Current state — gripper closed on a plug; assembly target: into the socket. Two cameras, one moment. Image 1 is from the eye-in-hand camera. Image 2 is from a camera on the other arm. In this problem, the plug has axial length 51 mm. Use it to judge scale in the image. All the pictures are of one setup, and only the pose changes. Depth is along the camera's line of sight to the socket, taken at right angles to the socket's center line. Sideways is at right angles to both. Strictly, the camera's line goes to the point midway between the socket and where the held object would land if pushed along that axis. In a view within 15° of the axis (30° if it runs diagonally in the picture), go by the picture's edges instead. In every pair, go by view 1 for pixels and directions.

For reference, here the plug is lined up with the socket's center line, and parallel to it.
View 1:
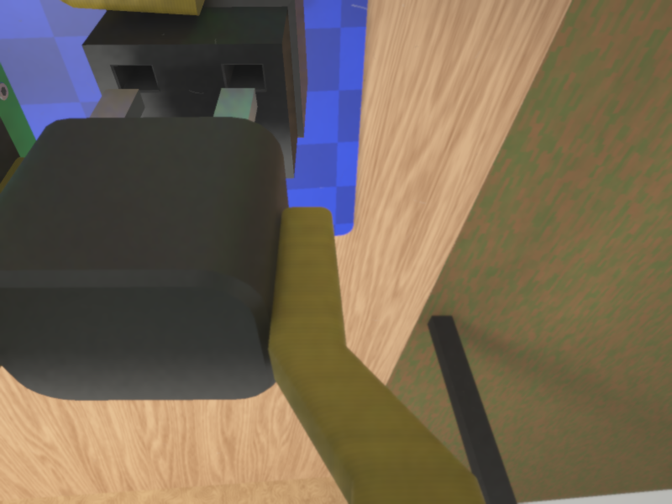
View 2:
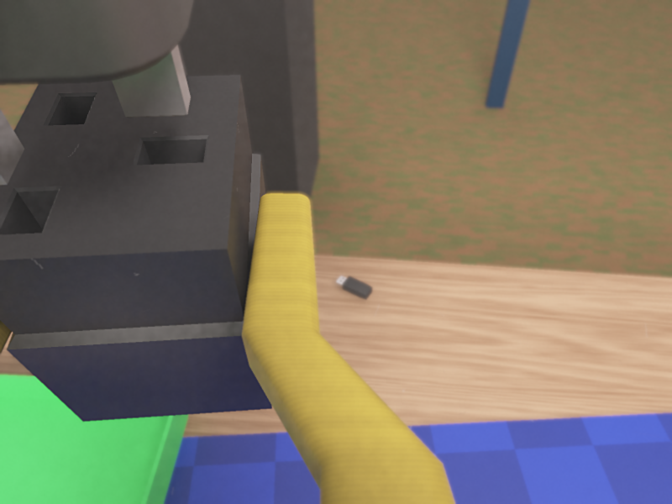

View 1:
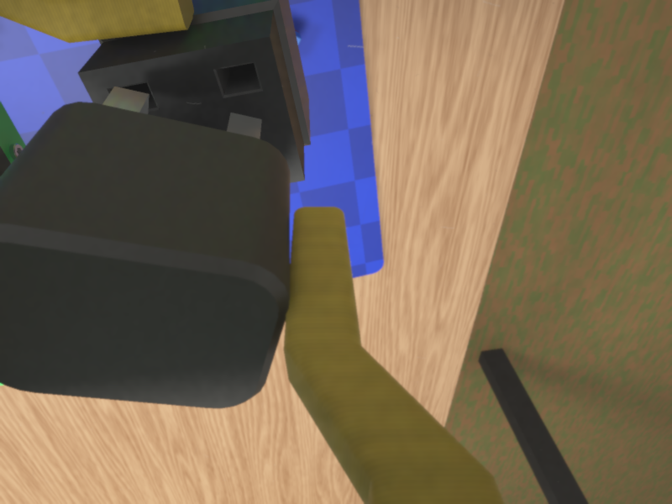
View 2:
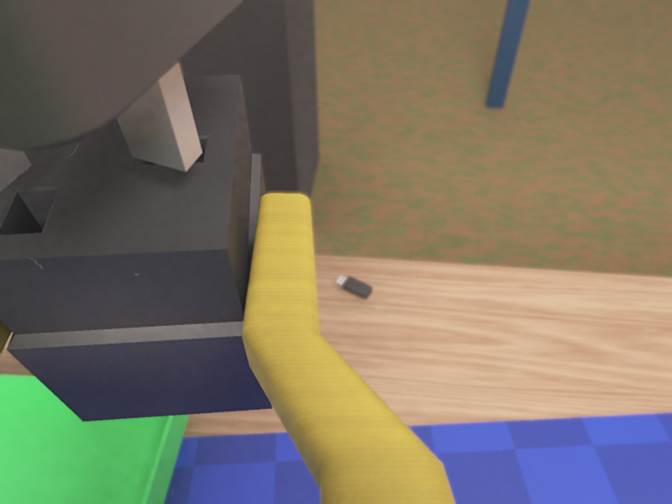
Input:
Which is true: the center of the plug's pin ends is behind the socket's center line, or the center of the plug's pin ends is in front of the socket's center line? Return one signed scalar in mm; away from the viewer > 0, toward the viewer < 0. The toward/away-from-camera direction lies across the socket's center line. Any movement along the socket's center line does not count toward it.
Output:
4
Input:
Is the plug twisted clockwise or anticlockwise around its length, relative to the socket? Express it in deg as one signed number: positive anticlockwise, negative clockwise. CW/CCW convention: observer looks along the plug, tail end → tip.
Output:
-25
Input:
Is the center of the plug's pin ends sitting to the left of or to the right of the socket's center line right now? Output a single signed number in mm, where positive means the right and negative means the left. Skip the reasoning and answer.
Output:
-2
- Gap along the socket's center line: 4 mm

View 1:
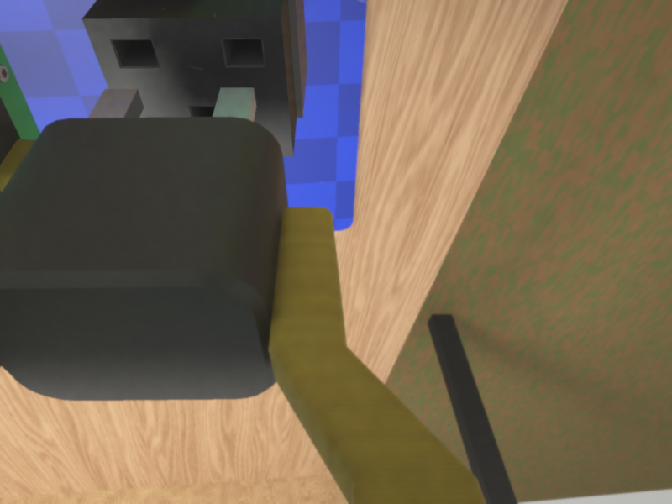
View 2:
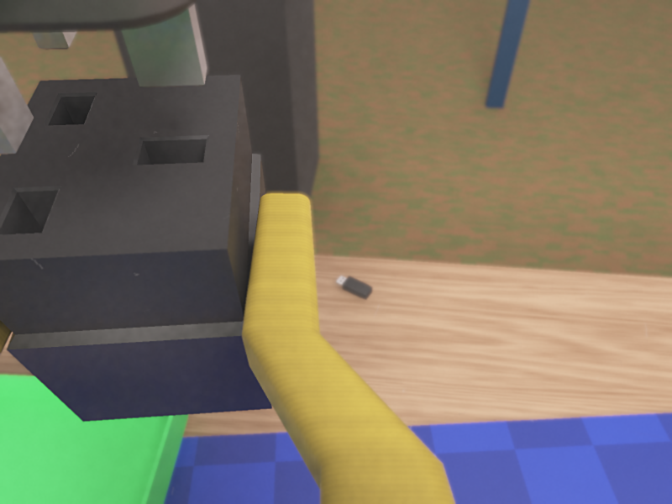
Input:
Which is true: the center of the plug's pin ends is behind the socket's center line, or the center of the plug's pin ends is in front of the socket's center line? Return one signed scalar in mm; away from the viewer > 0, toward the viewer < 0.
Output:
3
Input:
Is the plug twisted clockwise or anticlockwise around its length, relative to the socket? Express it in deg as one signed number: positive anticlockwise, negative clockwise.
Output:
0
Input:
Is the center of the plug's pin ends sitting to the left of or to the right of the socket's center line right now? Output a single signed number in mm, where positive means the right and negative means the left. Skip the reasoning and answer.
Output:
1
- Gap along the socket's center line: 11 mm

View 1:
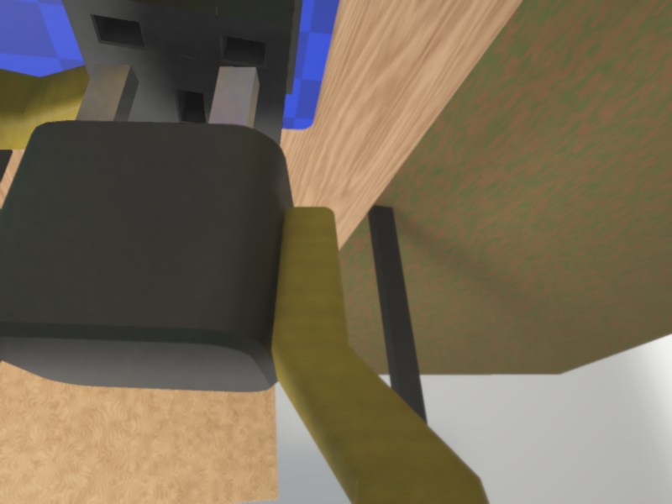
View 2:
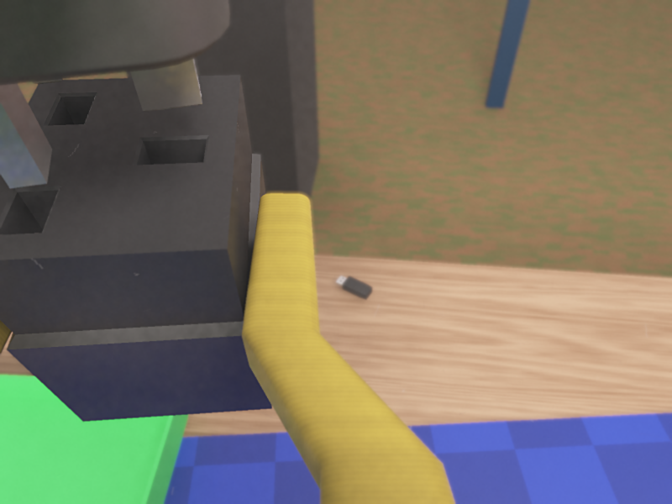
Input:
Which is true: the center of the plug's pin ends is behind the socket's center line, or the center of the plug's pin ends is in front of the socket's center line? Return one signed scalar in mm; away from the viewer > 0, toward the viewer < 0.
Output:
1
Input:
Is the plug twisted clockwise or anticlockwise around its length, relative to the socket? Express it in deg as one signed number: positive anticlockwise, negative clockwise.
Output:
10
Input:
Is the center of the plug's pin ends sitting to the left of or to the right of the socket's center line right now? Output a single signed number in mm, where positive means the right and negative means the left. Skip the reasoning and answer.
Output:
2
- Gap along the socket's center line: 6 mm

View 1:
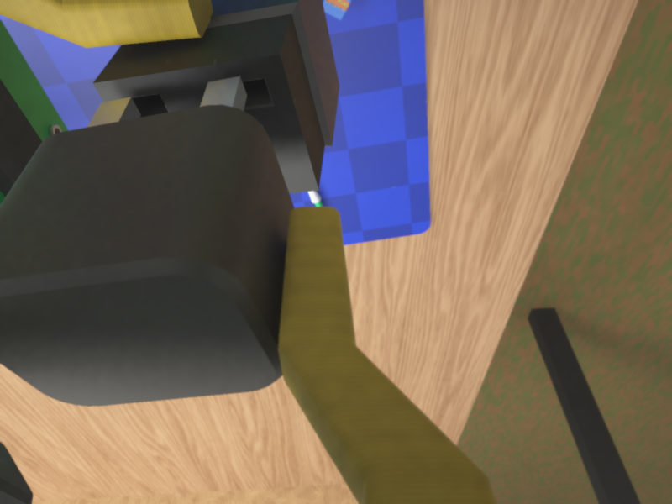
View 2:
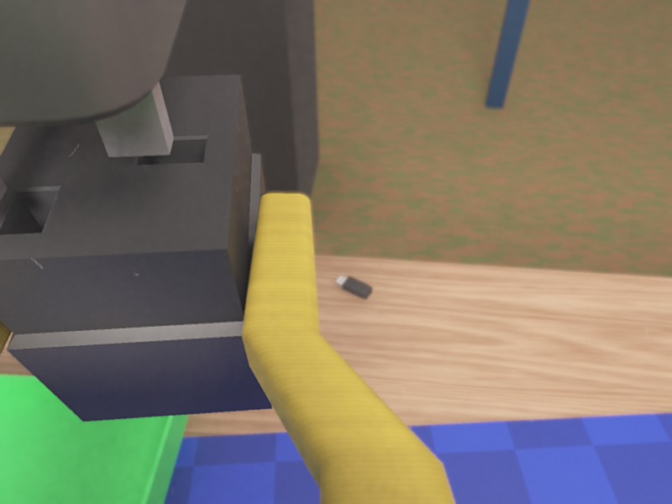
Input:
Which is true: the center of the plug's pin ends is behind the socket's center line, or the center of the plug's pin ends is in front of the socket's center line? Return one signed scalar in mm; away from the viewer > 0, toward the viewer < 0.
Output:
-1
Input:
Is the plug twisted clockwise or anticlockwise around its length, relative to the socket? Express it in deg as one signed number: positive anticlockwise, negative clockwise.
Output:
0
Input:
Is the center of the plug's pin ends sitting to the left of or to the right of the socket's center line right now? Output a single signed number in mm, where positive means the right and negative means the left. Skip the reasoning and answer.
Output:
-4
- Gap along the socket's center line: 2 mm

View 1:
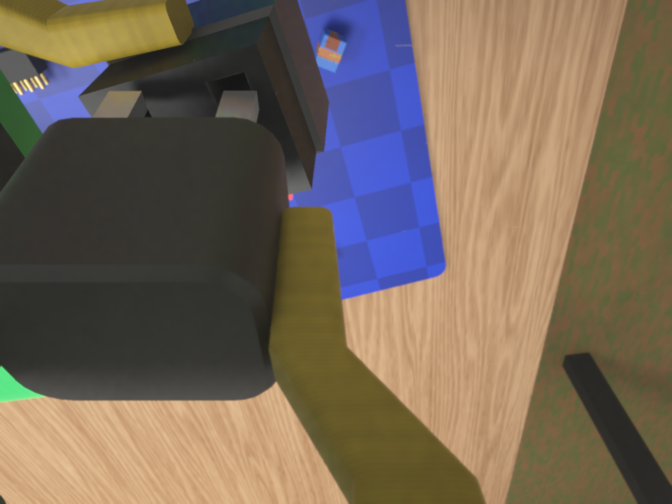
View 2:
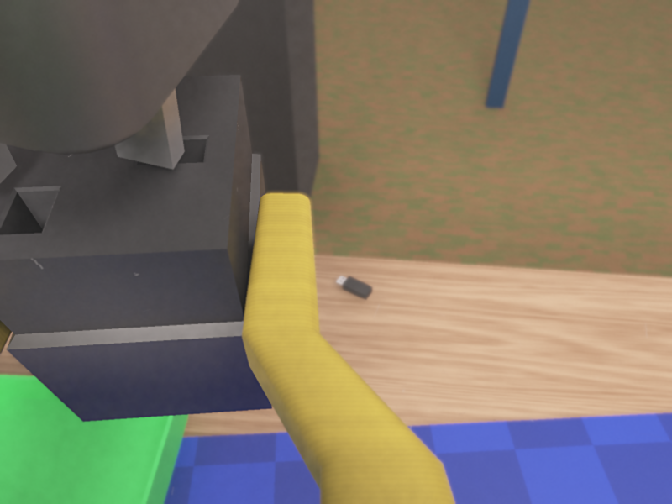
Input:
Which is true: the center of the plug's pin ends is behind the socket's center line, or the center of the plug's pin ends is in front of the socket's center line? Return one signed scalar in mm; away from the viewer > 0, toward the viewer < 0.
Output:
-1
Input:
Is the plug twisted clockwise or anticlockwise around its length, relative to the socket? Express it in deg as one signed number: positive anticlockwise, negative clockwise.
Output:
-16
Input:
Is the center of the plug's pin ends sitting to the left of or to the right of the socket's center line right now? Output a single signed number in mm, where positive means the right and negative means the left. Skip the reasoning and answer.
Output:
-2
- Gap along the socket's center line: 1 mm
